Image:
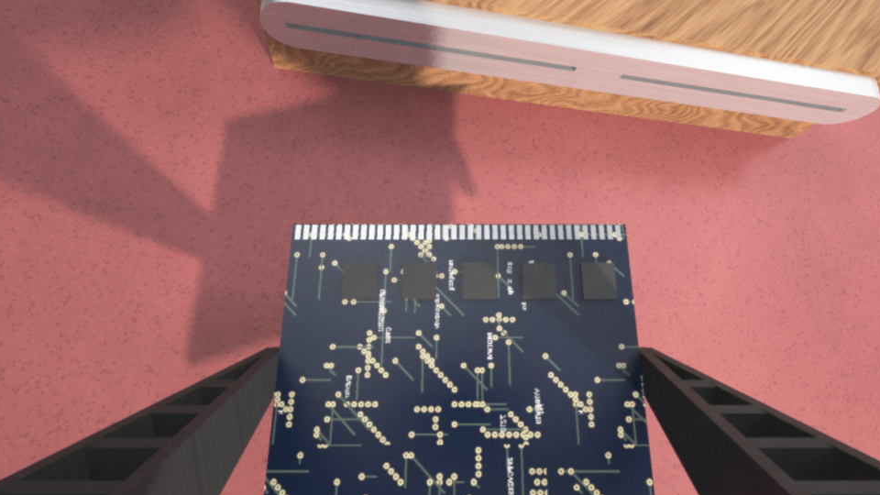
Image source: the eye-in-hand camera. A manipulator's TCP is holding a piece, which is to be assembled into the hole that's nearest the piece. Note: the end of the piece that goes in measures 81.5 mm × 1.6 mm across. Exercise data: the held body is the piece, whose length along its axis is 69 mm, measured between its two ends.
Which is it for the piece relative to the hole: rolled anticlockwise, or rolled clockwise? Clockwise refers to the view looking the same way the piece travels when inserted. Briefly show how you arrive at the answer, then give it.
Across its leading end, its midline runs from (301, 224) to (616, 224)
Matched to the hole, that would run from (294, 214) to (604, 234)
So it's rolled about 12° anticlockwise
=> anticlockwise

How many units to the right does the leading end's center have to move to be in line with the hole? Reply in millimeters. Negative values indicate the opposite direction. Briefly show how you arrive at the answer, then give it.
Leading end at (459, 224), hole at (439, 48)
Gap along the axis ≈ 51.9 mm
Pushed straight in, it lands at (463, 46)
Its miss has a component of 24.0 px to the right
Scale that way ≈ 3.59 px/mm
Offset = 24.0 / 3.59 = 6.7 mm
=> -6.7

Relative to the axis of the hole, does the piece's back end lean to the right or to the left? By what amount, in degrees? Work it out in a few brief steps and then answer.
Leading end at (459, 224)
50 mm back along its center line: (459, 444)
If it were straight, that would be at (454, 444)
The difference has a component of 5.1 px to the right
At about 4.62 px/mm, that's 5.1 / 4.62 = 1.1 mm
Its back end leans asin(1.1 / 50) = 1° that way, so its leading end points to the left
=> right, 1°

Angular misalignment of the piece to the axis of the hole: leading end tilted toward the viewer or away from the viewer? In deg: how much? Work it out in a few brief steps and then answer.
Leading end at (459, 224)
50 mm back along its center line: (459, 444)
If it were straight, that would be at (454, 444)
The difference has a component of 0.5 px toward the viewer
At about 0.71 px/mm, that's 0.5 / 0.71 = 0.7 mm
Its back end leans asin(0.7 / 50) = 1° that way, so its leading end points away from the viewer
=> away, 1°

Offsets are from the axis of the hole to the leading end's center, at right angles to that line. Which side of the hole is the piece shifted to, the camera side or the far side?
The camera side, 1.5 mm.
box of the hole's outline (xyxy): [291, 23, 572, 70]
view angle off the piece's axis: 72°
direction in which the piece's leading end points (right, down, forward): [0.00, -0.96, 0.29]
